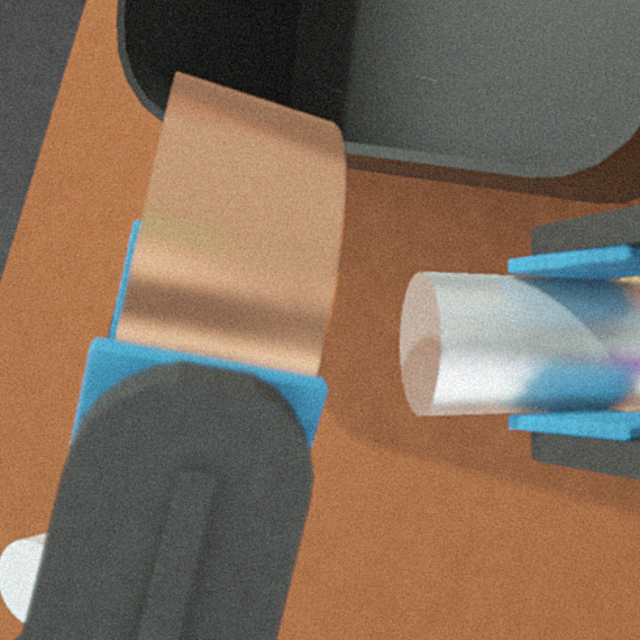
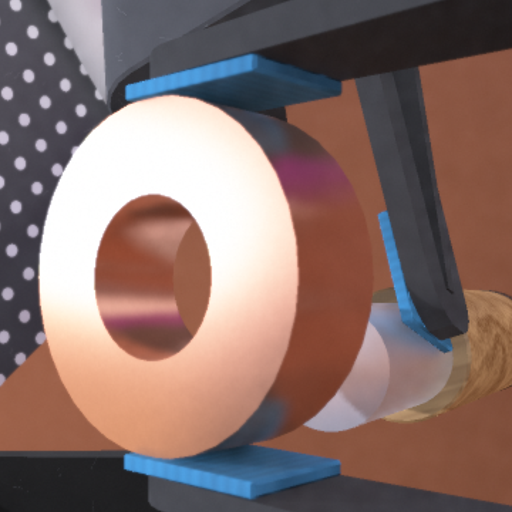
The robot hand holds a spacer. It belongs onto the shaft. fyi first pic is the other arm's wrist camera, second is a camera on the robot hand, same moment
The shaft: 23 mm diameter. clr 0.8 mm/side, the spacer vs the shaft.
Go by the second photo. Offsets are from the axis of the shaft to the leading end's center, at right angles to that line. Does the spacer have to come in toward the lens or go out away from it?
in
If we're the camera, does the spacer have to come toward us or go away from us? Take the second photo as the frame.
toward us
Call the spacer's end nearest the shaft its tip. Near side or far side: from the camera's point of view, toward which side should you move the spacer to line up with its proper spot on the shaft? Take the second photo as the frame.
Near side
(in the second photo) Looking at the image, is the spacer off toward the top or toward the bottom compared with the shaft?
It's off toward the top of the image.
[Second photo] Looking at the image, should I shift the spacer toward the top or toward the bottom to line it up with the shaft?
Shift it toward the bottom of the image.
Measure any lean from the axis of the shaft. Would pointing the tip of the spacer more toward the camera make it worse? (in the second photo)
Yes
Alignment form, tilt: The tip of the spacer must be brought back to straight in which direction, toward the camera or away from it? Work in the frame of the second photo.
The tip must be brought back 12° away from the camera.
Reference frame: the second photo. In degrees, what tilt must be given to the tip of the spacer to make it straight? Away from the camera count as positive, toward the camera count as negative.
+12°
